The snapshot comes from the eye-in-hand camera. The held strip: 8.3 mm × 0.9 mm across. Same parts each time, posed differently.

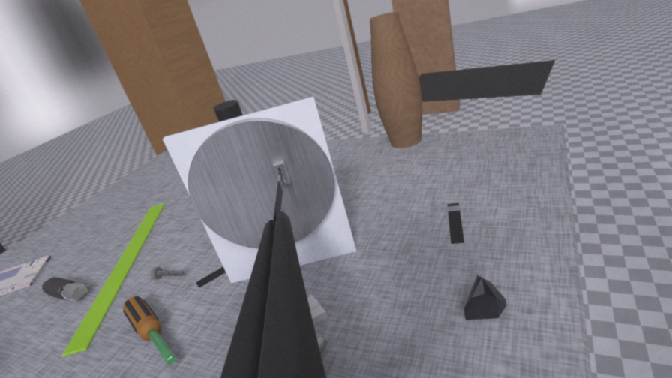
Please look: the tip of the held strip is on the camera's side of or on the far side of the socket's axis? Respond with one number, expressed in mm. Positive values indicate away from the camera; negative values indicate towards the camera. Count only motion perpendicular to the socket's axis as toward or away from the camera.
-0.1

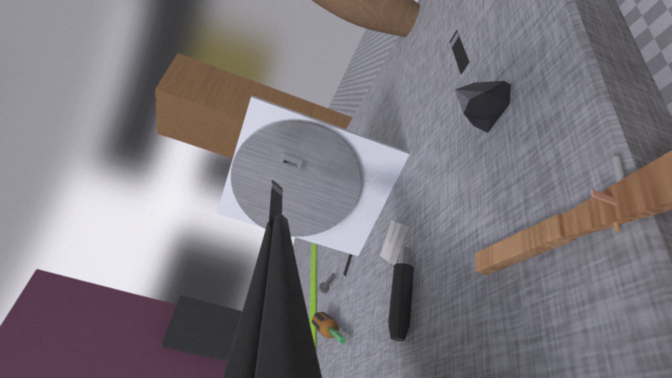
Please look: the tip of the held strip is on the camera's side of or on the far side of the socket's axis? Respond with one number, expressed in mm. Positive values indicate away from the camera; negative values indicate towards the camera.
2.1

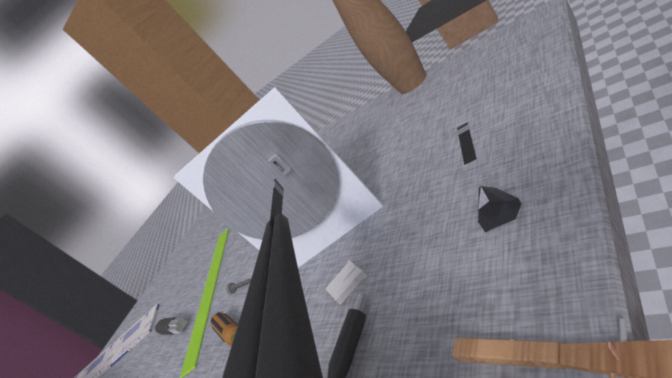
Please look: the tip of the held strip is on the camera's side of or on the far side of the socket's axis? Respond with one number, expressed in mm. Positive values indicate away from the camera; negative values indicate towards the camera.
1.6

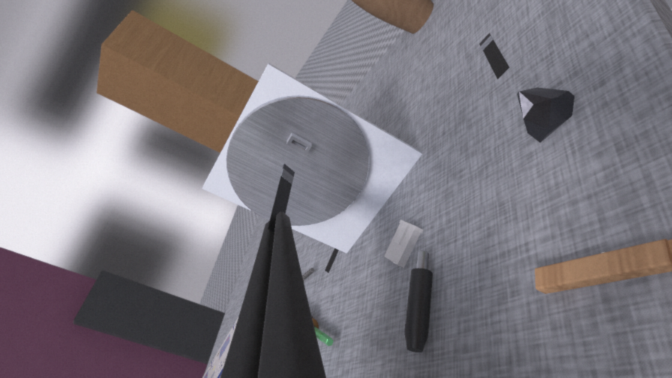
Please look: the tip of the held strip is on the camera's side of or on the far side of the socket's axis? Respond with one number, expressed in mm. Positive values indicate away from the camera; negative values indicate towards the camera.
9.1
